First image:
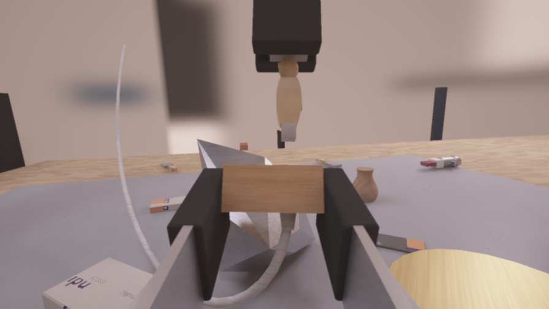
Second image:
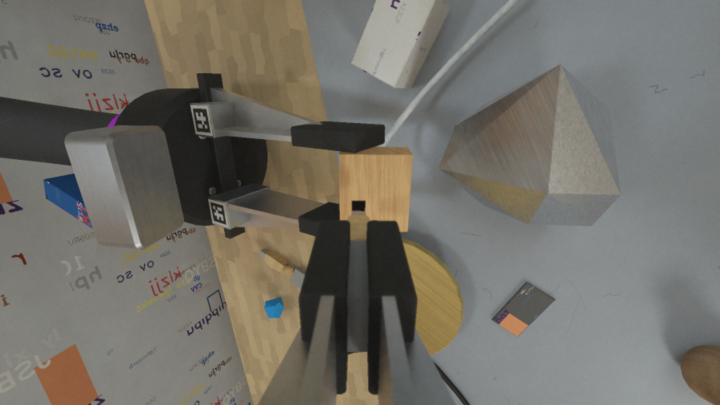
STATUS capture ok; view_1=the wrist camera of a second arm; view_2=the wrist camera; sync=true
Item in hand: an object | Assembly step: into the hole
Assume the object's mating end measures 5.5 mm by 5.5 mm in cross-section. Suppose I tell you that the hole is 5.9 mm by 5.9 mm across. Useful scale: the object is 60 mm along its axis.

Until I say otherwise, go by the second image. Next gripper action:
It's lined up and straight, so guide it straight in.
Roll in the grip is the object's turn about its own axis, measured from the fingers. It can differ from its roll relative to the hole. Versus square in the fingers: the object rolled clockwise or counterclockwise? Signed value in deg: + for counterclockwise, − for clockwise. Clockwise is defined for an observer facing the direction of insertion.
0
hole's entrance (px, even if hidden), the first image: [288, 168]
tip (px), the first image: [288, 139]
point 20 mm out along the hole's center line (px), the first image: [288, 116]
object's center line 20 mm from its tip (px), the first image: [288, 90]
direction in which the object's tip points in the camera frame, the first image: [-0.01, 0.98, -0.19]
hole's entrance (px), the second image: [358, 206]
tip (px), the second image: [358, 217]
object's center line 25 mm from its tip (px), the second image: [358, 248]
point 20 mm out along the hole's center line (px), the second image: [358, 226]
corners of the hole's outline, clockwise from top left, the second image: [351, 200], [365, 200], [365, 213], [351, 213]
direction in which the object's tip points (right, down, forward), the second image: [0.00, -0.37, 0.93]
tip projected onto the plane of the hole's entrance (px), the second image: [358, 207]
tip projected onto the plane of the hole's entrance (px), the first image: [288, 168]
